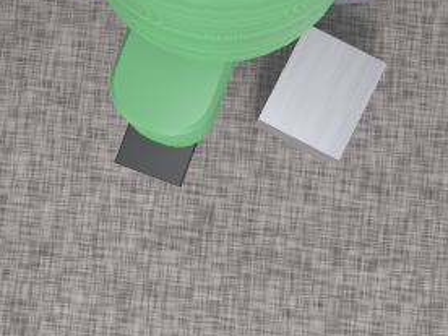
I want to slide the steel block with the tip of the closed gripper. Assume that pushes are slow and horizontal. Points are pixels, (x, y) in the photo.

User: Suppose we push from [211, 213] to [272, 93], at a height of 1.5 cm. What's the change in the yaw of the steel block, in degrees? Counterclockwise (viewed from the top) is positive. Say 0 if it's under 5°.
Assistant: -26
